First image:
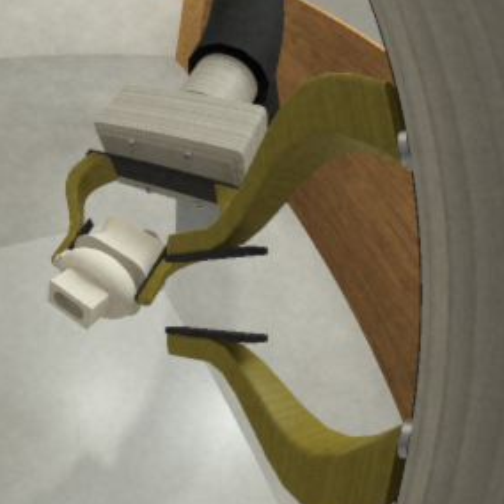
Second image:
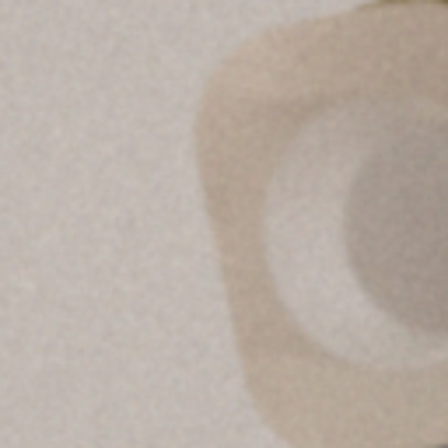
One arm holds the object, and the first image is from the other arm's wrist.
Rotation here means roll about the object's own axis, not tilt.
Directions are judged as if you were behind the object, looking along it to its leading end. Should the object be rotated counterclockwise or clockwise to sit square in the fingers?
clockwise
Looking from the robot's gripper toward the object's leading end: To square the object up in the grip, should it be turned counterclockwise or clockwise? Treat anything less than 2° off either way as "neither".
clockwise
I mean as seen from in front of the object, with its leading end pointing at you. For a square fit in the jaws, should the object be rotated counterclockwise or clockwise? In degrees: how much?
counterclockwise, 13°
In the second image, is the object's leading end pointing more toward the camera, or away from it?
away
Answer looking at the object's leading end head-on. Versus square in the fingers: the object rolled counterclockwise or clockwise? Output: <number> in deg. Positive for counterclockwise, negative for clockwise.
-13
